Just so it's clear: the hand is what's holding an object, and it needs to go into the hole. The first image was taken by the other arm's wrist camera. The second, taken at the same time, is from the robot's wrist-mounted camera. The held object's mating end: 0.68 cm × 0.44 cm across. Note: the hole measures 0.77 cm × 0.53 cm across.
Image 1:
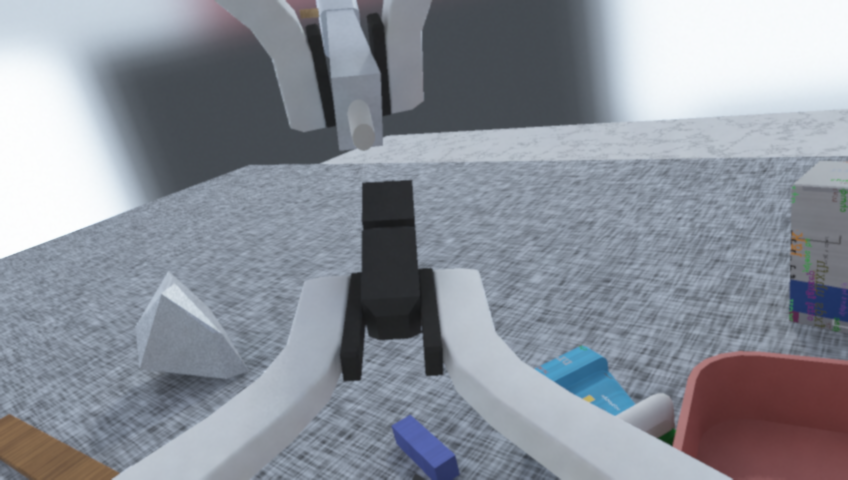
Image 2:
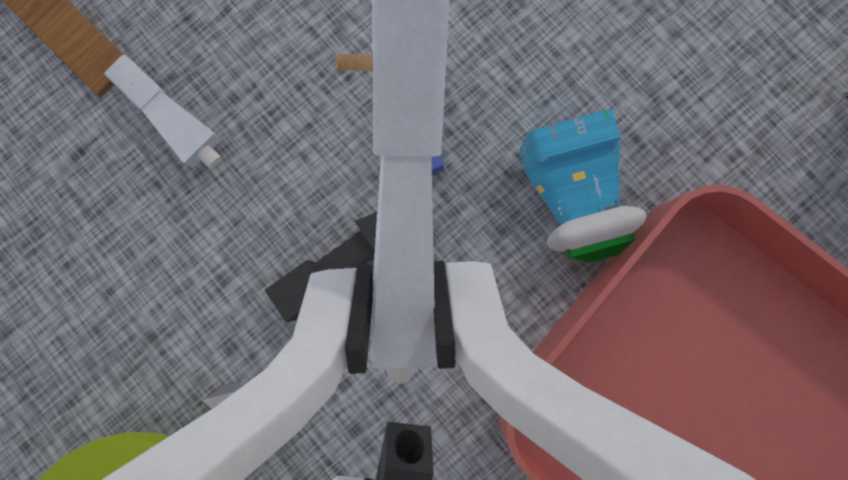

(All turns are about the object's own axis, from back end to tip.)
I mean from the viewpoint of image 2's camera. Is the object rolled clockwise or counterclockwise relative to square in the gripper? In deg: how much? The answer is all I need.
3° counterclockwise

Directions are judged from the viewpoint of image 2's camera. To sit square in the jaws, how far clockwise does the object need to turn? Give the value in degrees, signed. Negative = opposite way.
+3
